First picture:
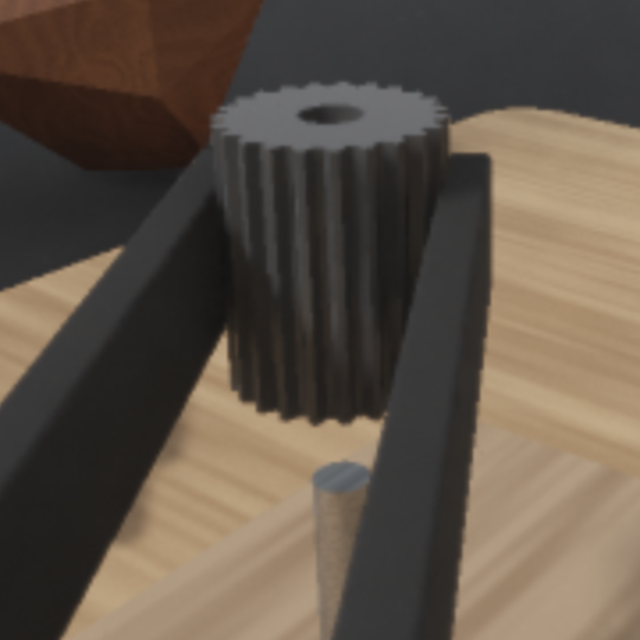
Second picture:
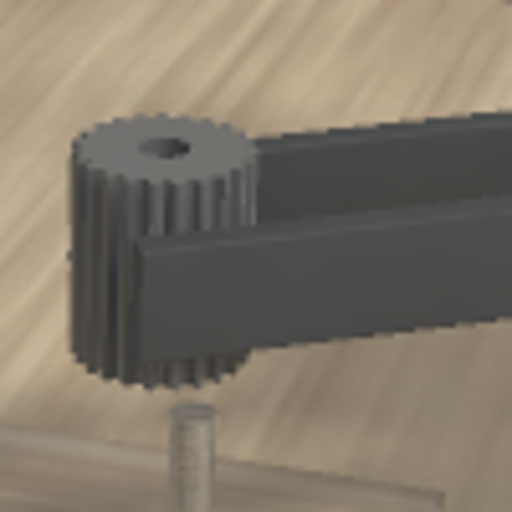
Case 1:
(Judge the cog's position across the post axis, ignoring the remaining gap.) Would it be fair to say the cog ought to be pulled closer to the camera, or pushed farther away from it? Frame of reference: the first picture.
pulled

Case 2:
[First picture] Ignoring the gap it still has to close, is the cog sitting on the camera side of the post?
No
